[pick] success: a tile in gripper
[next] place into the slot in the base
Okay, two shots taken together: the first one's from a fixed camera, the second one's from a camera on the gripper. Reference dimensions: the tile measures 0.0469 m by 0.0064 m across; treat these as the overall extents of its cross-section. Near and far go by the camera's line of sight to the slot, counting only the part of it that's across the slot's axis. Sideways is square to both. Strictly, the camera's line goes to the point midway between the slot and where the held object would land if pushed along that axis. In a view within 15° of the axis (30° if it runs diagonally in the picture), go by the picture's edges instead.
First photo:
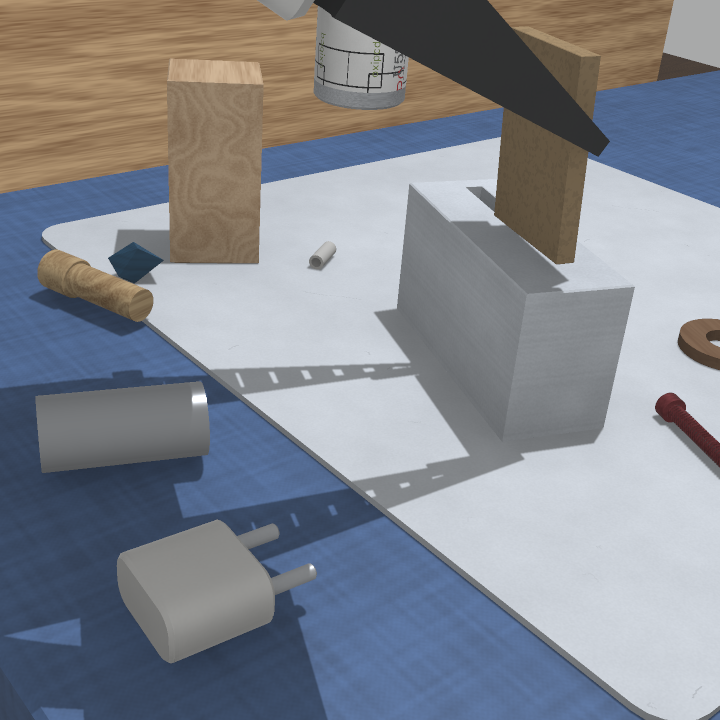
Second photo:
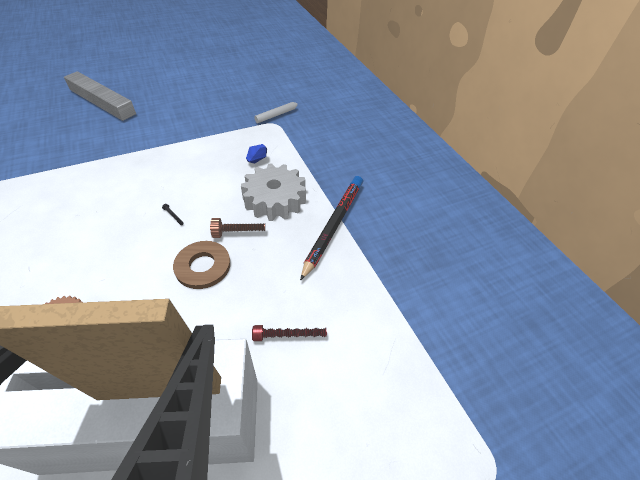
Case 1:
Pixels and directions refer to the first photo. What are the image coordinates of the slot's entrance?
(499, 208)
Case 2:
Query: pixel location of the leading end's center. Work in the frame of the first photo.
(531, 238)
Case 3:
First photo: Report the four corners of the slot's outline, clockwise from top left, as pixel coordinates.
(465, 186), (481, 185), (537, 232), (519, 233)
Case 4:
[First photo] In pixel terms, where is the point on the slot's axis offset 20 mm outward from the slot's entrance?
(507, 156)
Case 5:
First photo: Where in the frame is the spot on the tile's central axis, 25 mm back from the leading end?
(539, 166)
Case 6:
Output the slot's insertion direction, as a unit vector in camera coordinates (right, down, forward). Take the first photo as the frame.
[-0.07, 0.87, 0.49]
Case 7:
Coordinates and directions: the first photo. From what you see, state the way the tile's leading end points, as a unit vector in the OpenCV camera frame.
[-0.03, 0.89, 0.46]
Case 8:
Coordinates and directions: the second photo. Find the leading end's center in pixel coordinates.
(160, 388)
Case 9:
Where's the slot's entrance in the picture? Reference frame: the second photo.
(70, 379)
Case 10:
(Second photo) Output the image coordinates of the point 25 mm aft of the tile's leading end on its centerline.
(135, 367)
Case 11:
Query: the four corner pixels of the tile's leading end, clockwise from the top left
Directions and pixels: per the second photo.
(102, 383), (221, 377), (219, 394), (97, 400)
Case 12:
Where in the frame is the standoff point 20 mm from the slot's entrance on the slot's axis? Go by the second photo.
(44, 360)
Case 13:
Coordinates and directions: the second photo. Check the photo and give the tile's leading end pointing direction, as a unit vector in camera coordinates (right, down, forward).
[0.00, 0.61, 0.79]
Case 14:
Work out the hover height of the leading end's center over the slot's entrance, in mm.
5
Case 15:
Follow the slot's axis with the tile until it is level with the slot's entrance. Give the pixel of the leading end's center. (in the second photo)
(163, 392)
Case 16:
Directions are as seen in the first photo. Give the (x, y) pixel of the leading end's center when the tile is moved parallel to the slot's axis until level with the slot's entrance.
(529, 250)
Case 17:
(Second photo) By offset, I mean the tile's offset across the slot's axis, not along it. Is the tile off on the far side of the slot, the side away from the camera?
No
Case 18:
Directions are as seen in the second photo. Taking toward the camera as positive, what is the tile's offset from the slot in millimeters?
35 mm
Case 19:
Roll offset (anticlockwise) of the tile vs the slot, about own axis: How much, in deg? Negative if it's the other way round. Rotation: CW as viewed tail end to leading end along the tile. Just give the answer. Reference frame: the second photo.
-1
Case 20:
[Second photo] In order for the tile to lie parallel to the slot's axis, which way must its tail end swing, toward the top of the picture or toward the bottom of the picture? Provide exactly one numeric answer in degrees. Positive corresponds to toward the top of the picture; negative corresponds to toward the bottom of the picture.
3
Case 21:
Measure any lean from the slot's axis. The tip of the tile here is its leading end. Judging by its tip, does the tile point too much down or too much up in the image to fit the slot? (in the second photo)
up
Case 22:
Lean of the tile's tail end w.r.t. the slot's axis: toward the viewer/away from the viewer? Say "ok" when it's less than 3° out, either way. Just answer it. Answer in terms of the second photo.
ok
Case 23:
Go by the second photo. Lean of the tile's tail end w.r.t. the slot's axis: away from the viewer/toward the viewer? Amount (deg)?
1° away
